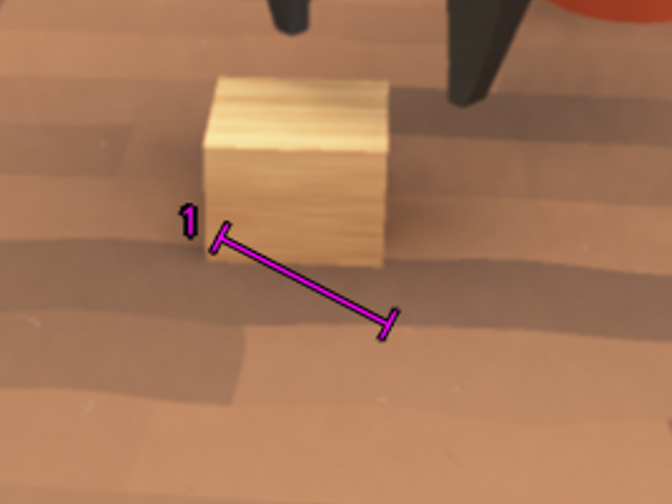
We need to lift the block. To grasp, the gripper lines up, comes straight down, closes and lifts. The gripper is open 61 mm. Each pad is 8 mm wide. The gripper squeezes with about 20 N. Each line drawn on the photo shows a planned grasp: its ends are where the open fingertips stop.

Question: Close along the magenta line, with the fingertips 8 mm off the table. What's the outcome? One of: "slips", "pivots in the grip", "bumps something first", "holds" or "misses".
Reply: bumps something first
